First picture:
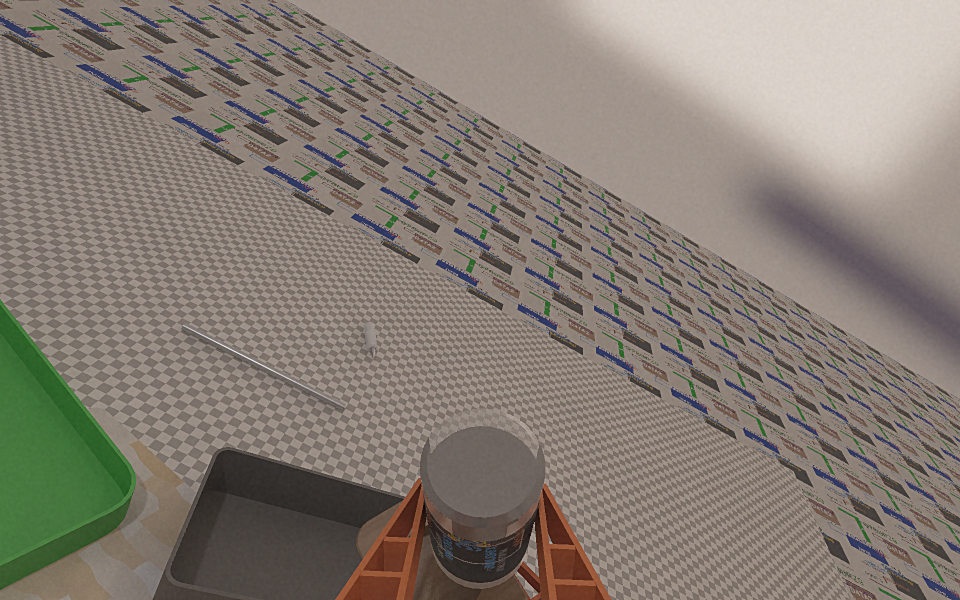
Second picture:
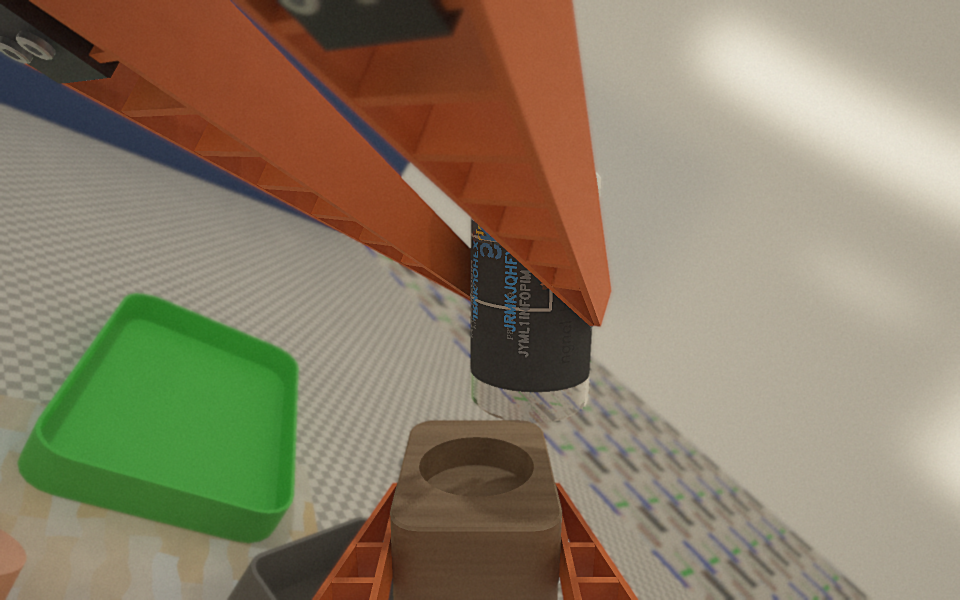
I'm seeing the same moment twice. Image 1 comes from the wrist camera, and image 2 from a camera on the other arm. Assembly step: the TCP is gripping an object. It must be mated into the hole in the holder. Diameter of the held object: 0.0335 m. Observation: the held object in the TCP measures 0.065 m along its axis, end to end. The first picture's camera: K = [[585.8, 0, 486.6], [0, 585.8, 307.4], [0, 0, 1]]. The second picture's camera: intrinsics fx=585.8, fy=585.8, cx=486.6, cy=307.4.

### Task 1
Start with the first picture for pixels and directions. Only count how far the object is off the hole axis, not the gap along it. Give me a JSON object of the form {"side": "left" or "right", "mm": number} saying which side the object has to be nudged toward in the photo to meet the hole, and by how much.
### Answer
{"side": "left", "mm": 14.8}

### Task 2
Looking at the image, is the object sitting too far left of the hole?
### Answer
No

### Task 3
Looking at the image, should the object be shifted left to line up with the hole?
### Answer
Yes

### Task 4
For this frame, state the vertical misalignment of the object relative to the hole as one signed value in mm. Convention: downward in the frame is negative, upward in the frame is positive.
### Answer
+4.4 mm
